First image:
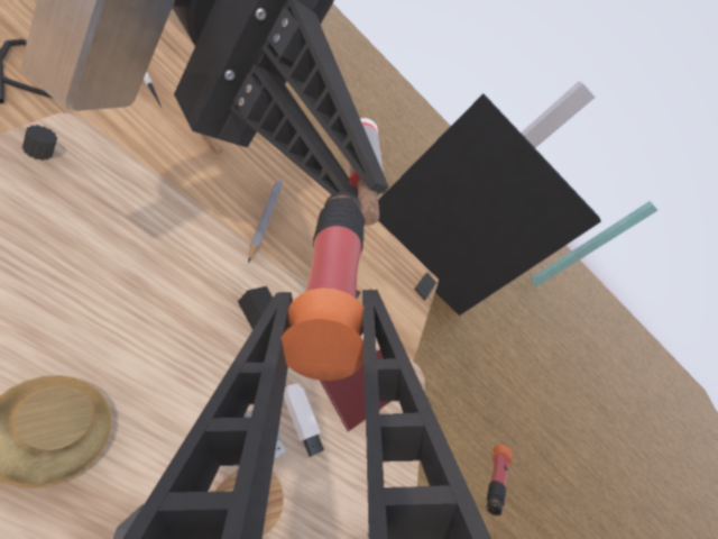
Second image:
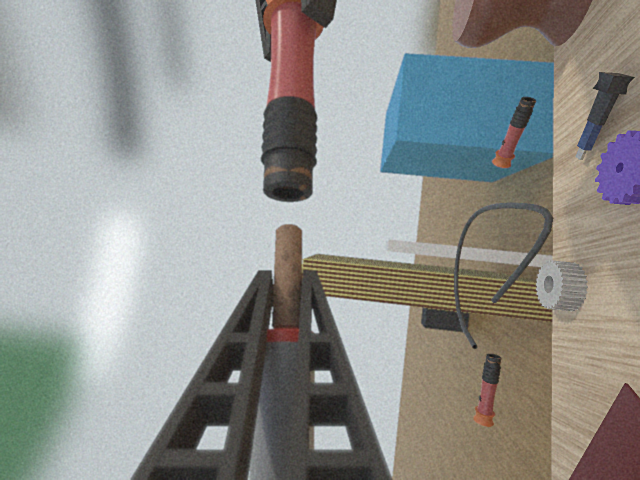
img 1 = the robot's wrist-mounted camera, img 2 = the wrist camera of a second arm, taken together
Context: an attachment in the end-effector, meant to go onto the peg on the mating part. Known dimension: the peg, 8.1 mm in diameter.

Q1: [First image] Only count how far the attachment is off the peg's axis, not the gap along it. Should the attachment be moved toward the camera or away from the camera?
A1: away from the camera

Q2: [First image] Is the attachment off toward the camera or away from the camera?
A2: toward the camera

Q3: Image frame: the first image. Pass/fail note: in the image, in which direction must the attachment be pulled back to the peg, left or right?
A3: Right

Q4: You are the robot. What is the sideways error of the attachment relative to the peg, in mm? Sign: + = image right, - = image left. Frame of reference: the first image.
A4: -9.6 mm

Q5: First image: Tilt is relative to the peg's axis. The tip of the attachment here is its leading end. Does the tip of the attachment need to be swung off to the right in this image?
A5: No.
